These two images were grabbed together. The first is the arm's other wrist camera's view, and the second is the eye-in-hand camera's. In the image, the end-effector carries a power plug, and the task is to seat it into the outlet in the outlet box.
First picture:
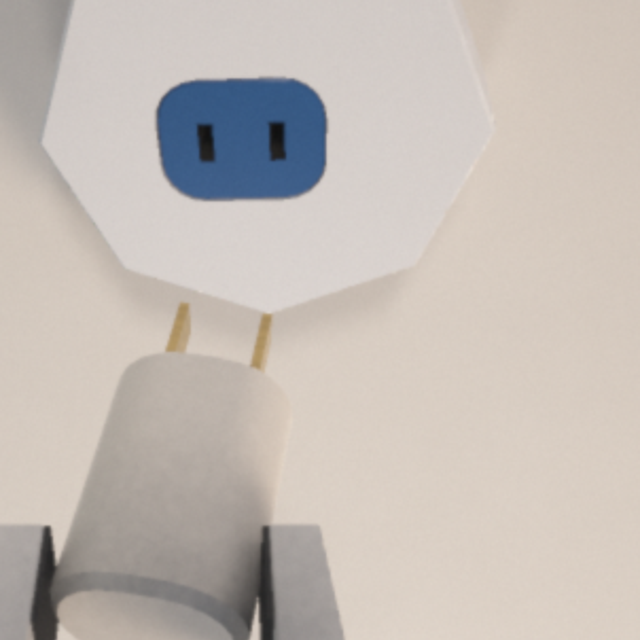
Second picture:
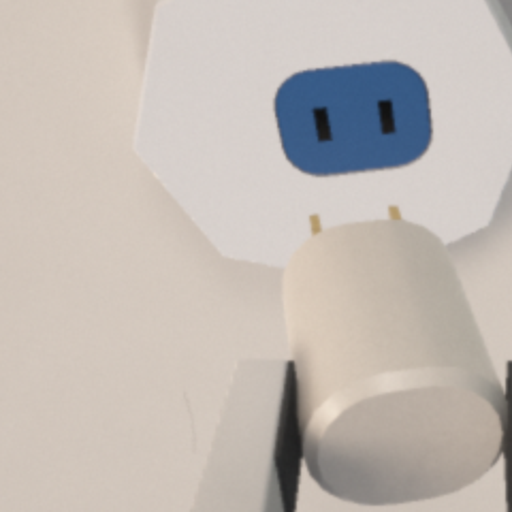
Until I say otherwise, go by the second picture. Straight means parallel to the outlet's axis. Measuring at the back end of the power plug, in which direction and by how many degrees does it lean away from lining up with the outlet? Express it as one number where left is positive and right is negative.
-6°

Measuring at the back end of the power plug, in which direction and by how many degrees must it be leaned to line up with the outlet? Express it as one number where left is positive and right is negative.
+6°

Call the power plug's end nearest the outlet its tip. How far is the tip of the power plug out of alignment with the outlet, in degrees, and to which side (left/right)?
6 degrees, left

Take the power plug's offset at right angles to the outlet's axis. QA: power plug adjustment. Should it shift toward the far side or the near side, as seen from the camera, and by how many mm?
Far side, 5.2 mm

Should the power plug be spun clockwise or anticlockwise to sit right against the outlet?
anticlockwise

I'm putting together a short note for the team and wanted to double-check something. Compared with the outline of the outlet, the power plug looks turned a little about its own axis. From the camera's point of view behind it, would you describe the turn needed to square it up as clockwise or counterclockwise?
Counterclockwise

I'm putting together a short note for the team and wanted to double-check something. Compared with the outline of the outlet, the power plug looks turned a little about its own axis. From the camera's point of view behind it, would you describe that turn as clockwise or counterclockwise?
Clockwise

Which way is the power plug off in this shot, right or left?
It's off to the left.

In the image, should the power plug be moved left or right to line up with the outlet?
Right

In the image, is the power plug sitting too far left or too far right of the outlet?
Left

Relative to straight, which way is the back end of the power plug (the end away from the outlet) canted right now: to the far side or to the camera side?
Camera side

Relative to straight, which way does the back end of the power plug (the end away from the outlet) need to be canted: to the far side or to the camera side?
Far side
